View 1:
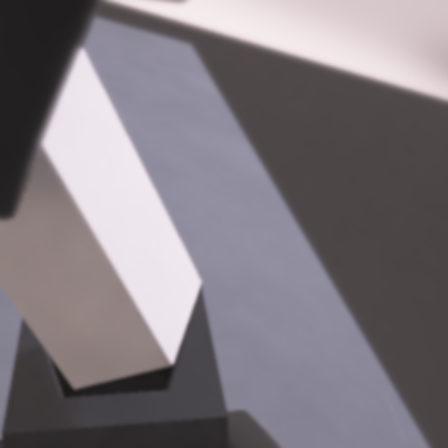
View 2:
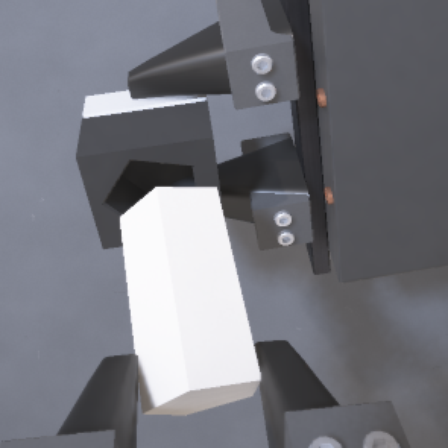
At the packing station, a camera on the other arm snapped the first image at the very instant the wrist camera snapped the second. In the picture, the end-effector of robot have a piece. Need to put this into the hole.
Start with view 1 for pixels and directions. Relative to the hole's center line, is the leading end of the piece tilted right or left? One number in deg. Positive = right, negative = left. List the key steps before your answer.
Leading end at [127, 320]
30 mm back along its center line: [37, 172]
If it were straight, that would be at [114, 146]
The difference has a component of 78.6 px left
At about 7.44 px/mm, that's 78.6 / 7.44 = 10.6 mm
Its back end leans asin(10.6 / 30) = 21° that way, so its leading end points right
Answer: 21
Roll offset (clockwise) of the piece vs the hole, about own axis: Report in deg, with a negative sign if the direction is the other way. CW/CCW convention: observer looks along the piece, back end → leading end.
7
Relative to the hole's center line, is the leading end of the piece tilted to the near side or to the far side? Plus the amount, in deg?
4° to the far side
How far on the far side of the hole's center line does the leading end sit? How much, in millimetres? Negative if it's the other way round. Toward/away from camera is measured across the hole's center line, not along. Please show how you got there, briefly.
View 1: leading end at [127, 320], hole at [114, 342]
View 2: leading end at [172, 209], hole at [155, 196]
Let g be the gap along the axis, d the offset away from view 1's camera, and s the offset to the right in view 1
s ≈ 2.4 mm
In view 1 it looks 3.0 mm out along the axis: 0.74 g + 0.67 d - 0.01 s = 3.0
In view 2 it looks 4.3 mm across the axis (right is positive): -0.98 d - 0.19 s = 4.3
Solving: g = 8.5 mm, d = -4.9 mm
Answer: -4.9
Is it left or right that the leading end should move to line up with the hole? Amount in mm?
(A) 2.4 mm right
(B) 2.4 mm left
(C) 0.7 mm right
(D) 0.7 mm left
B
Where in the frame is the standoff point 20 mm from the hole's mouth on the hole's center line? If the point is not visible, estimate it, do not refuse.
[105, 241]
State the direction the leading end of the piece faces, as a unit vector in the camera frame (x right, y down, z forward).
[0.39, 0.79, 0.47]
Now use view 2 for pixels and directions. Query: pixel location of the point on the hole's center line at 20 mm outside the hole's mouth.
[156, 255]
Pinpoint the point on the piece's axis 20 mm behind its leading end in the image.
[187, 289]
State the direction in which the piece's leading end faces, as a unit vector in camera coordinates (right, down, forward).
[-0.21, -0.77, 0.60]
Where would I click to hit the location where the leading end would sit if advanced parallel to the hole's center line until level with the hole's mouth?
[171, 186]
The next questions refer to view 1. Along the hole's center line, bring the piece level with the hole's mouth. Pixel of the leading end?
[130, 361]
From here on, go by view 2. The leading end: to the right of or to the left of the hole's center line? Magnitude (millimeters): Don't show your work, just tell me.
4.3 mm right
